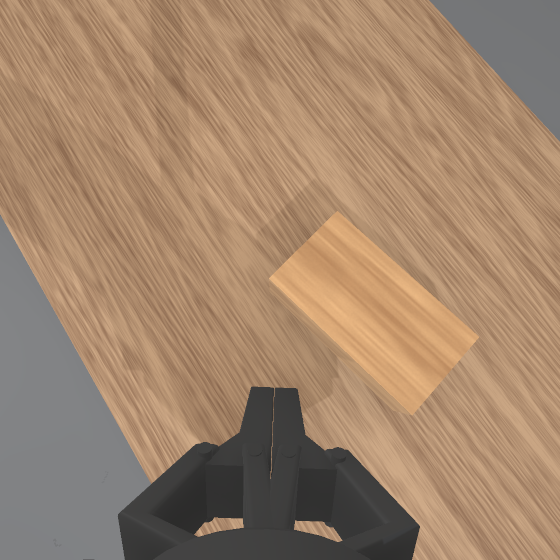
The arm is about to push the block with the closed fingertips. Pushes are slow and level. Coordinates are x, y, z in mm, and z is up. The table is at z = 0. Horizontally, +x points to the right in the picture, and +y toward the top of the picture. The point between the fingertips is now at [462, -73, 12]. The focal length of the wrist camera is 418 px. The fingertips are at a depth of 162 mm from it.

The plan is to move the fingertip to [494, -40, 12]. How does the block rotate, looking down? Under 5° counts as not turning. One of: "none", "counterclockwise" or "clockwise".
none
